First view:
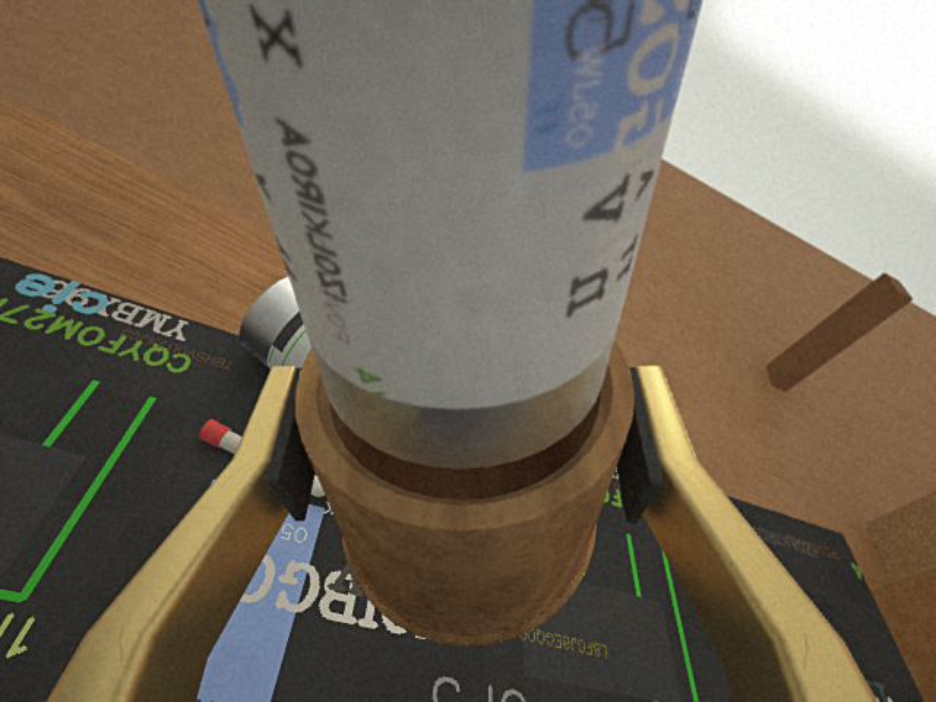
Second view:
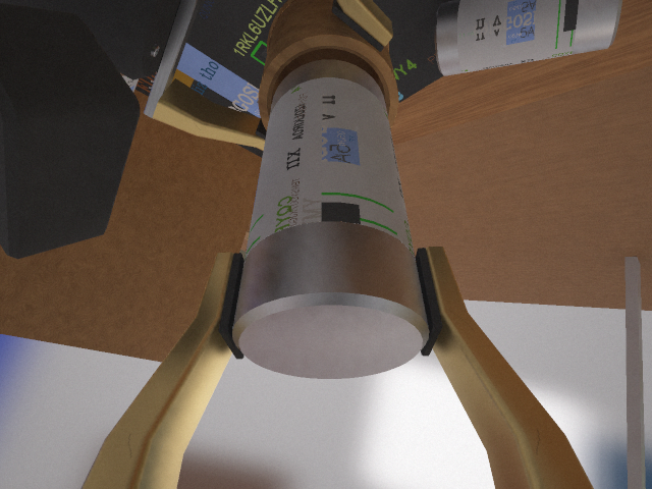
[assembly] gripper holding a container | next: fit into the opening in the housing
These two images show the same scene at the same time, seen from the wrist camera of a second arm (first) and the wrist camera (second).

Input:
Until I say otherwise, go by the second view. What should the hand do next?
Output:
It's lined up and straight, so slide it straight in.
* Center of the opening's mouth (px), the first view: (464, 370)
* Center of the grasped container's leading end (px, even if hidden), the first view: (463, 354)
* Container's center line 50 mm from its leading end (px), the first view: (454, 74)
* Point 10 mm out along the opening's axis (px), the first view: (463, 334)
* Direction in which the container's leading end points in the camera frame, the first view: [0.02, 0.70, 0.71]
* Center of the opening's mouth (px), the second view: (328, 110)
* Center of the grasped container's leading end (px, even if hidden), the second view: (328, 115)
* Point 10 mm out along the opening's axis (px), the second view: (328, 122)
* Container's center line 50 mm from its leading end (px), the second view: (329, 189)
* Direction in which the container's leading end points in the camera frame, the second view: [0.00, -0.78, 0.62]
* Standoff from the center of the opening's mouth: 4.5 mm
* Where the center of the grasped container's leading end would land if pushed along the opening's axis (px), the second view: (328, 110)
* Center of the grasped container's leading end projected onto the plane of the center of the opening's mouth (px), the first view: (464, 370)
